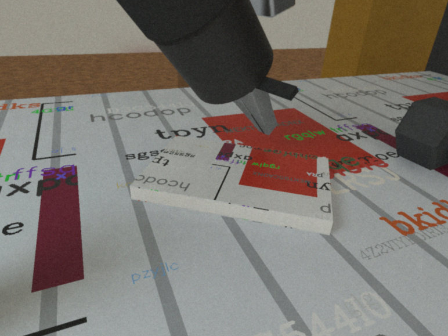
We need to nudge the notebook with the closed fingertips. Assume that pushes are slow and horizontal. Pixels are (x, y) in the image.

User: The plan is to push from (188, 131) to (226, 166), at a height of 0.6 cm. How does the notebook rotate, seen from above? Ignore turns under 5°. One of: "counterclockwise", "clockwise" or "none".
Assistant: counterclockwise
